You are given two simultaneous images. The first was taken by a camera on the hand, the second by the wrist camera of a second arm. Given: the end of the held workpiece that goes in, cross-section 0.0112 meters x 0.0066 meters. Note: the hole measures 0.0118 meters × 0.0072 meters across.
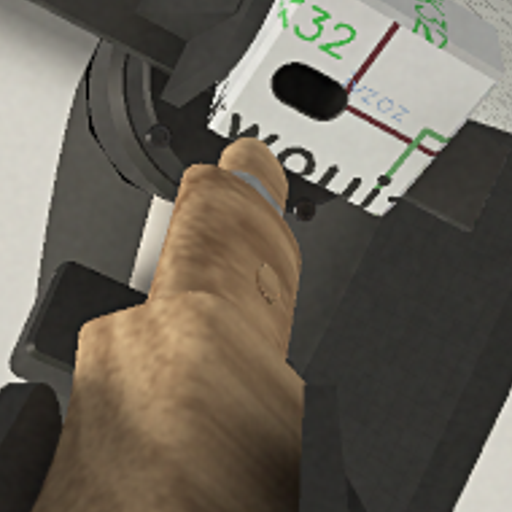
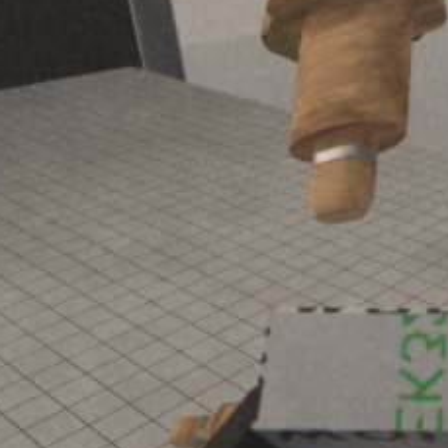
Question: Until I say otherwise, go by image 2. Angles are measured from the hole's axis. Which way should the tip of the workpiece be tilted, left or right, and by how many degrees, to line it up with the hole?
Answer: Left, 1.5 degrees

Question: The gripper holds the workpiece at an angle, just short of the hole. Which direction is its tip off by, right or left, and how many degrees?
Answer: Right, 1.5 degrees

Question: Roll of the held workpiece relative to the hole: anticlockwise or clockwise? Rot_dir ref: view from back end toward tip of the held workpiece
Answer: Clockwise

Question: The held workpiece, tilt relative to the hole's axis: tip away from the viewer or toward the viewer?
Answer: Away

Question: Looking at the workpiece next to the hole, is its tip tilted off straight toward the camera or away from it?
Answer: Its tip is tilted off away from the camera.

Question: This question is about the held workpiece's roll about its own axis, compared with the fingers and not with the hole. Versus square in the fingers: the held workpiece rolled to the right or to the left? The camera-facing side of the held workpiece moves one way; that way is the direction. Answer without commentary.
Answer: Right
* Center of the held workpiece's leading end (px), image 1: (258, 160)
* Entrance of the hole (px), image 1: (309, 92)
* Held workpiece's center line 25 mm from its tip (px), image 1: (226, 301)
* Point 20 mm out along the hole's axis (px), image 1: (302, 169)
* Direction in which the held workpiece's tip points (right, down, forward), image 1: [0.12, -0.73, 0.68]
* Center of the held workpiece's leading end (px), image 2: (339, 216)
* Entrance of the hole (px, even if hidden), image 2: (369, 344)
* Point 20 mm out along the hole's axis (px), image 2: (380, 223)
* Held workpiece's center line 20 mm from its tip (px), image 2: (349, 100)
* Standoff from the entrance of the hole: 20.2 mm
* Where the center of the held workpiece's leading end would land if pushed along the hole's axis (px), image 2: (325, 339)
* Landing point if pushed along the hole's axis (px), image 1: (269, 82)

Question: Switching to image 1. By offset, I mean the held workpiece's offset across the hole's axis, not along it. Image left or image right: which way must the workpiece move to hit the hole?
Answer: Image right

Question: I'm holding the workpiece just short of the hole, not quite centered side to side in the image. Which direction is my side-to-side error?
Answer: Leftward.
